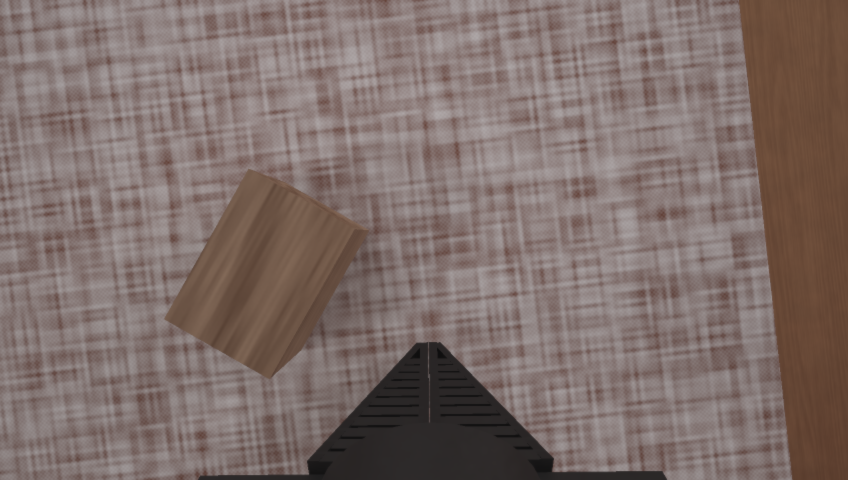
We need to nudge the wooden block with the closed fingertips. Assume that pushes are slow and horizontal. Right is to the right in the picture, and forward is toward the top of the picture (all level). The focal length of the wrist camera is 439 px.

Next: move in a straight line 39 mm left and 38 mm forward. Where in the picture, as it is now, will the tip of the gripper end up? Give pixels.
[325, 248]

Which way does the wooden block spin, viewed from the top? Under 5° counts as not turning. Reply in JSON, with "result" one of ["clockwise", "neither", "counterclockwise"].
{"result": "counterclockwise"}

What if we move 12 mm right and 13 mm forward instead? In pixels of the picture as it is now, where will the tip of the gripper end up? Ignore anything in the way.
[460, 313]

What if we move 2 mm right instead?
[433, 348]

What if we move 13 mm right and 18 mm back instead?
[463, 395]
